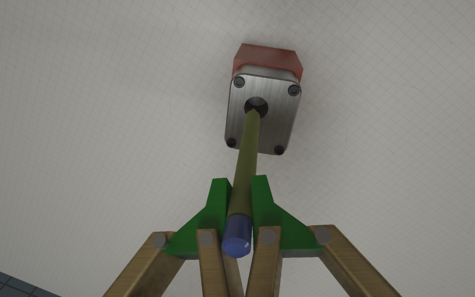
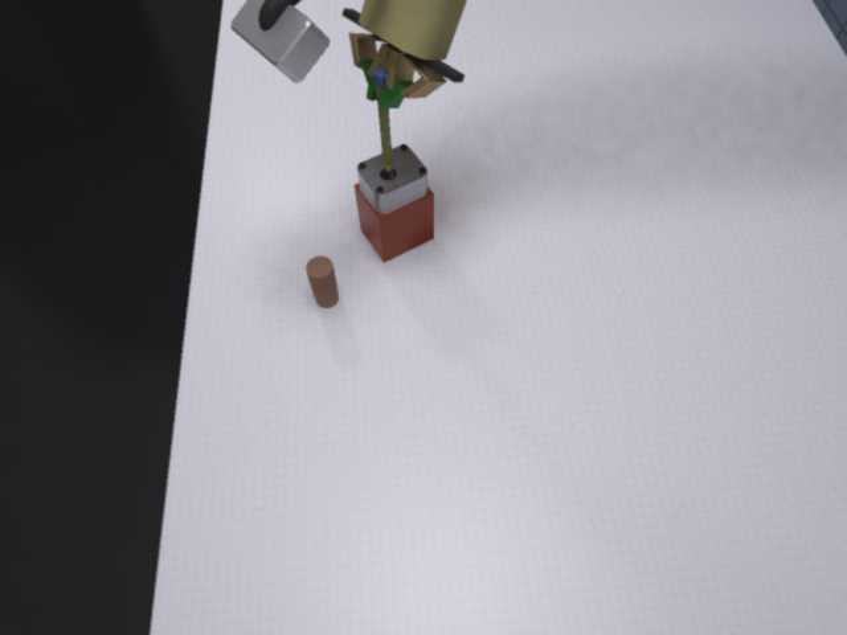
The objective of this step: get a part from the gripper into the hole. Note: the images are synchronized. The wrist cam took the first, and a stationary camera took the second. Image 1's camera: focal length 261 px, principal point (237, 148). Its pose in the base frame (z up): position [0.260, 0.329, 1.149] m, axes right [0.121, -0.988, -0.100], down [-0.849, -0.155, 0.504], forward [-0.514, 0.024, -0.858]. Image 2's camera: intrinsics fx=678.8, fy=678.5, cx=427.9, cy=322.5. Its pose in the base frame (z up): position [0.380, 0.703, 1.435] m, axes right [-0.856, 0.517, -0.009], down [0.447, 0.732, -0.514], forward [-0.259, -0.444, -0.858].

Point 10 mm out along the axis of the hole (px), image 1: (255, 114)
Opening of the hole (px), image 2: (388, 174)
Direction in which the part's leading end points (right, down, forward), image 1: [0.10, -0.50, 0.86]
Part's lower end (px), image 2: (388, 173)
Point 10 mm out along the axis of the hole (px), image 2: (387, 166)
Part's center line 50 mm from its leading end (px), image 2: (385, 130)
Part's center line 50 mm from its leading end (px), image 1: (248, 149)

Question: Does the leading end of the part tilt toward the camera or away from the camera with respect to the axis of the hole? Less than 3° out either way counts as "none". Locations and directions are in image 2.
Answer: none

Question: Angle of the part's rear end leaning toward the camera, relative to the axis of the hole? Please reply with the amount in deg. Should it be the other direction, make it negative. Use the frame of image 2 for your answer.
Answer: 0
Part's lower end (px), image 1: (253, 108)
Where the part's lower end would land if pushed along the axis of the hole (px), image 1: (253, 107)
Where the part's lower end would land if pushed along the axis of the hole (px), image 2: (388, 175)

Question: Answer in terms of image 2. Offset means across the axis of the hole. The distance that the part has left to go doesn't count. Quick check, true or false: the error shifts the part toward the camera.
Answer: True

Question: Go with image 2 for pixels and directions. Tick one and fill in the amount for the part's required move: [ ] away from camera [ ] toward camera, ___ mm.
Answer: Away from camera, 1 mm
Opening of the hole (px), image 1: (256, 108)

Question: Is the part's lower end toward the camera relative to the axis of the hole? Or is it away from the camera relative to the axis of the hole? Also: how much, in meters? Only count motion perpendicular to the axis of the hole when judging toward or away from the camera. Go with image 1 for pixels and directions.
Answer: 0.000 m
